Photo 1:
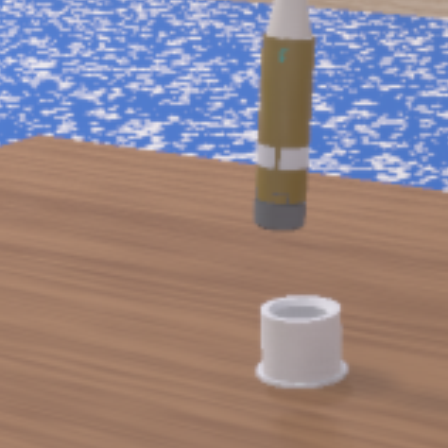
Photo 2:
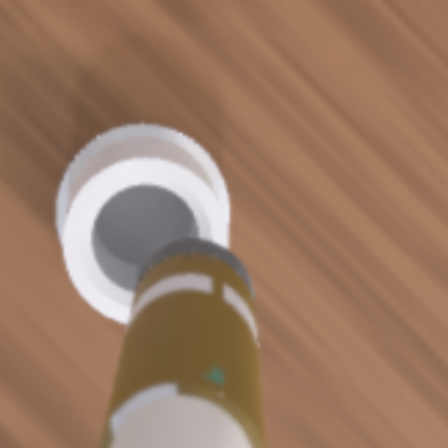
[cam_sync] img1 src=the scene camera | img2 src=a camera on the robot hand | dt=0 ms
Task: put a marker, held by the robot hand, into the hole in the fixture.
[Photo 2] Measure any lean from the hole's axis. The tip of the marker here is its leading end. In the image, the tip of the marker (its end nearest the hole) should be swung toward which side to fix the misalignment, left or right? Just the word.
left
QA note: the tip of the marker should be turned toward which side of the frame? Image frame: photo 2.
Left
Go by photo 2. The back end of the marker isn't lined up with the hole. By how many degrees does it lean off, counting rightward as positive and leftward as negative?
-5°
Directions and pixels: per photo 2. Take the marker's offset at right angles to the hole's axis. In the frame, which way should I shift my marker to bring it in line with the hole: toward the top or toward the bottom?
top
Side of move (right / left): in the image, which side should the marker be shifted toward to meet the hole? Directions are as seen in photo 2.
Left
